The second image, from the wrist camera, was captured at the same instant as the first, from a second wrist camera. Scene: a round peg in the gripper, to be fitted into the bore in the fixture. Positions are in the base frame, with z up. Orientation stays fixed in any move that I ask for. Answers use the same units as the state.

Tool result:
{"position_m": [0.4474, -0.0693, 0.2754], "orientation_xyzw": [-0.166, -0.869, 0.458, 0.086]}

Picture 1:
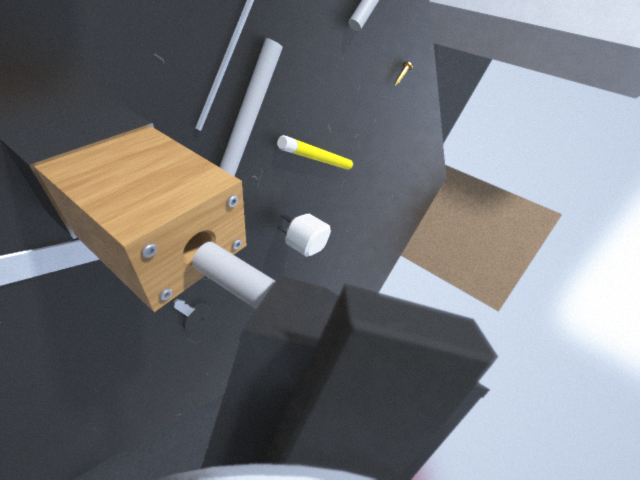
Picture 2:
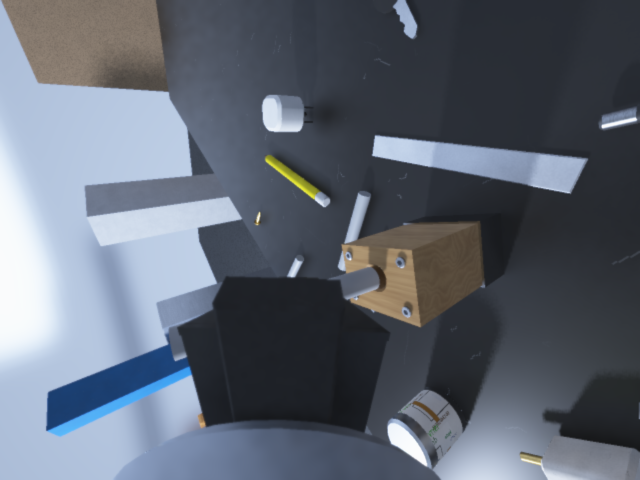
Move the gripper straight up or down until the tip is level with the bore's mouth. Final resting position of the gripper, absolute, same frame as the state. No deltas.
[0.4474, -0.0693, 0.2723]
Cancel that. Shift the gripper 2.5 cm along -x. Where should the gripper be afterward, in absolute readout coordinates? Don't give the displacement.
[0.4224, -0.0693, 0.2754]
